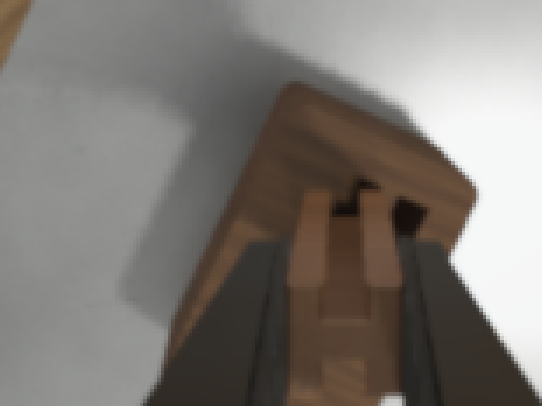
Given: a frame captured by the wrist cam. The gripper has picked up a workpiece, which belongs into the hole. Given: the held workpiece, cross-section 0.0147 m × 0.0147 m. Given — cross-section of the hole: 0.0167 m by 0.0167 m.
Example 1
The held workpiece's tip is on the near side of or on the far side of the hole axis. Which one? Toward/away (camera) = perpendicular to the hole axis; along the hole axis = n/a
Near side

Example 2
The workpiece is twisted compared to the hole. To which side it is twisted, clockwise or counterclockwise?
Counterclockwise

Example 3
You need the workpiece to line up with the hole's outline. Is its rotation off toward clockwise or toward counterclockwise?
It's off toward counterclockwise.

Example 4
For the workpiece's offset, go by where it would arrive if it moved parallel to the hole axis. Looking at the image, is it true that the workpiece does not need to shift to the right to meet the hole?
No

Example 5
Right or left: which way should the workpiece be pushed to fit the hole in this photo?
It should be pushed to the right.

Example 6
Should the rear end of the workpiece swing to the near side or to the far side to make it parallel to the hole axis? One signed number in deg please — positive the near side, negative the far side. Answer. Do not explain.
-5.2

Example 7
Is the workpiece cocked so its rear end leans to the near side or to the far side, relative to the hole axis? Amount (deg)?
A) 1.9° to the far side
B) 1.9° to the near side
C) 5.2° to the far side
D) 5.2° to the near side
D

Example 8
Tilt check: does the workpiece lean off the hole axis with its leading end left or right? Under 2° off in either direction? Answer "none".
Right

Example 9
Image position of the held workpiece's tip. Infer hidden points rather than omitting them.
(345, 230)

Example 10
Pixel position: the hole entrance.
(371, 230)

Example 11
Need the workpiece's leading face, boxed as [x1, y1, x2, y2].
[309, 194, 381, 266]

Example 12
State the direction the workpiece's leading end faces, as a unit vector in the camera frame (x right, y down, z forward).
[0.00, -0.02, 1.00]

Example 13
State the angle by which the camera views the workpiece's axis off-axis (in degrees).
14.1°

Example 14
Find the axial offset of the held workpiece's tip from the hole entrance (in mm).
2.2 mm

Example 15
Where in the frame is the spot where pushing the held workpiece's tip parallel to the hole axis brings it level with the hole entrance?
(344, 226)

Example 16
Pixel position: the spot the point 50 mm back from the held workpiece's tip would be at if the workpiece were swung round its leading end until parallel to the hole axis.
(382, 346)
